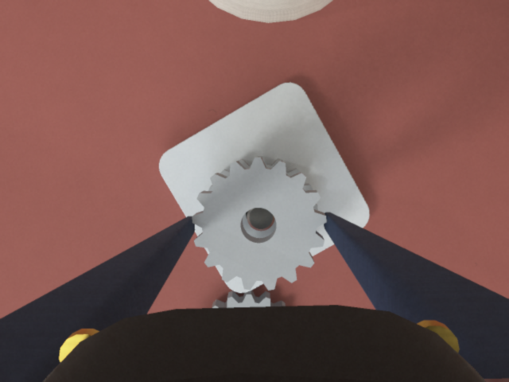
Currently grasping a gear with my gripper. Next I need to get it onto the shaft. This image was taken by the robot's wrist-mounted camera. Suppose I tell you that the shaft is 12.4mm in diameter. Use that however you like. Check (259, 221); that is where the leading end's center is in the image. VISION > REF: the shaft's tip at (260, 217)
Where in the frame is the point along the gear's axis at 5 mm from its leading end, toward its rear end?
(258, 223)
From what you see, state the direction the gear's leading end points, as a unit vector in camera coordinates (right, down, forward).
[0.06, -0.11, 0.99]
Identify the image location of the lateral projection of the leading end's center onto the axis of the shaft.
(261, 221)
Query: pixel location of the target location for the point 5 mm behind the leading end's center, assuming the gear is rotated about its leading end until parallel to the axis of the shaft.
(259, 223)
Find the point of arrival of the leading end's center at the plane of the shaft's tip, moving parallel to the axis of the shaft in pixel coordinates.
(259, 217)
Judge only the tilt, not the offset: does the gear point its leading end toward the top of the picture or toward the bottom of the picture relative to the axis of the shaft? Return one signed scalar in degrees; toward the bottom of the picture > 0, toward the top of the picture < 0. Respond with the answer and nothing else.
-0.3
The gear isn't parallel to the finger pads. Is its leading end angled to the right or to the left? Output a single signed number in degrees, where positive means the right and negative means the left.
2.9
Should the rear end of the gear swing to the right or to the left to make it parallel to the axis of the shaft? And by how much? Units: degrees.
2.9 deg right
